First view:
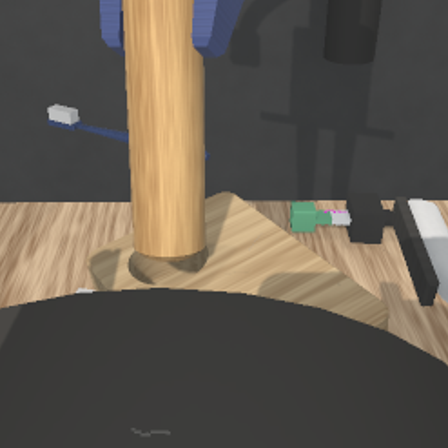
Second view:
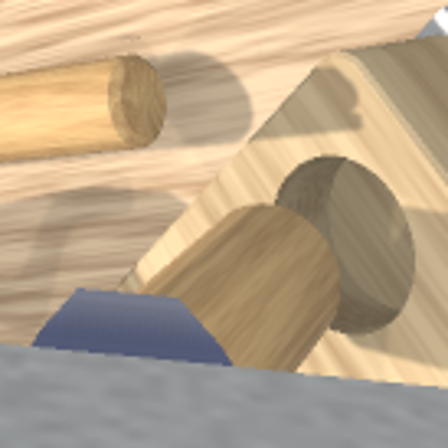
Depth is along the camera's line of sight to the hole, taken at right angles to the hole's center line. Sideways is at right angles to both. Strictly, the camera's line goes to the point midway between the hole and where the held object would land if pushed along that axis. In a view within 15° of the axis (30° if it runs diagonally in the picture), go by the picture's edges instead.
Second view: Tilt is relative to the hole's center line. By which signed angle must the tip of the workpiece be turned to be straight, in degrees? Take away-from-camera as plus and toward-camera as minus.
-17.3°
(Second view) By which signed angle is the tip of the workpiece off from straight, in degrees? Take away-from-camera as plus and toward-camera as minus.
+17.3°
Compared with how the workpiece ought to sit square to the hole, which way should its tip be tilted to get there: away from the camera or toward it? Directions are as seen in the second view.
Toward it
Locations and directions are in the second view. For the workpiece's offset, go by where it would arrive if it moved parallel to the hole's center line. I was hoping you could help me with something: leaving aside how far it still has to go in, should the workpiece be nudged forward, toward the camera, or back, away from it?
forward
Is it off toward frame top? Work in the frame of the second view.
No
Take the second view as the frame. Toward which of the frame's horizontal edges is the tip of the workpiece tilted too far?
Toward the top edge
